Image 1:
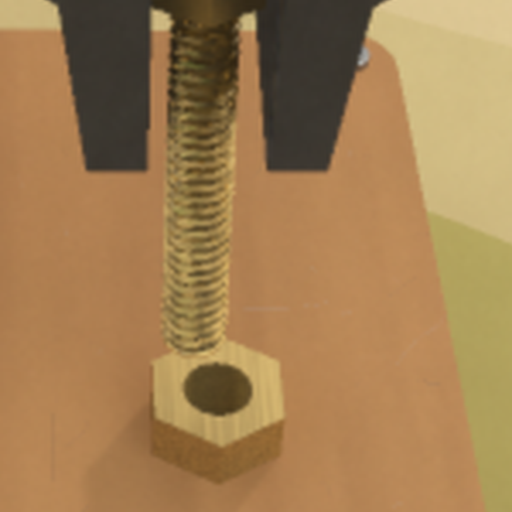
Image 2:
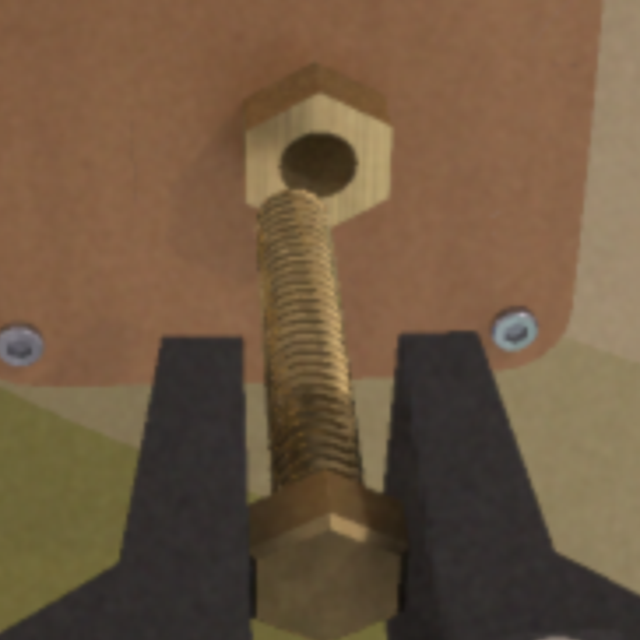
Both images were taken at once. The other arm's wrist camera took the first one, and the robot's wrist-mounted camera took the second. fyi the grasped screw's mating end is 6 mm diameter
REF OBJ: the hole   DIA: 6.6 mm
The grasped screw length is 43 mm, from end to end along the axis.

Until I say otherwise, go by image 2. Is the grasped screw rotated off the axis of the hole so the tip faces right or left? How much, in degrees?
right, 1°

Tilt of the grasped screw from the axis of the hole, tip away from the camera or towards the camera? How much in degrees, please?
away, 3°

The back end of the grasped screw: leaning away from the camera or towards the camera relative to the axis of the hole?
towards

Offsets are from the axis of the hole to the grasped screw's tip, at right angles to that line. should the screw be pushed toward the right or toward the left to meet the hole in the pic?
toward the right

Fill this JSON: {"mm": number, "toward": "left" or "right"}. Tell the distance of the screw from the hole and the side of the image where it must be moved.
{"mm": 3, "toward": "right"}

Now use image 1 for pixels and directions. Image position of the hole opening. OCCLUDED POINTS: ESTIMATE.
(217, 388)

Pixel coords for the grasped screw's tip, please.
(193, 337)

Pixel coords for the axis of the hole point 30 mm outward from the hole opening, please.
(236, 149)

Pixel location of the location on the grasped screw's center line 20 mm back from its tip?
(199, 167)

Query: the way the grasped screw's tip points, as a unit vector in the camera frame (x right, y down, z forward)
[-0.01, 0.82, 0.57]

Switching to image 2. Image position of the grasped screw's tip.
(292, 219)

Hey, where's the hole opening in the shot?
(318, 165)

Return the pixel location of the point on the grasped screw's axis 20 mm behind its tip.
(306, 364)

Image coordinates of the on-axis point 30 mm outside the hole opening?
(352, 393)

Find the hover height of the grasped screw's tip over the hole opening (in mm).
7 mm

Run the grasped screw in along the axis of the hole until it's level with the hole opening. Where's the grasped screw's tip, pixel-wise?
(286, 170)

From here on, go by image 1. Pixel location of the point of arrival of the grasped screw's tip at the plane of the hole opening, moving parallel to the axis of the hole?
(189, 391)

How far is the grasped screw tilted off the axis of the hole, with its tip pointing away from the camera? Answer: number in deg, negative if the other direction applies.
-3

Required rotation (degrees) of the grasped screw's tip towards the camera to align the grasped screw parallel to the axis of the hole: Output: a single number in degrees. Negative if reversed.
-3
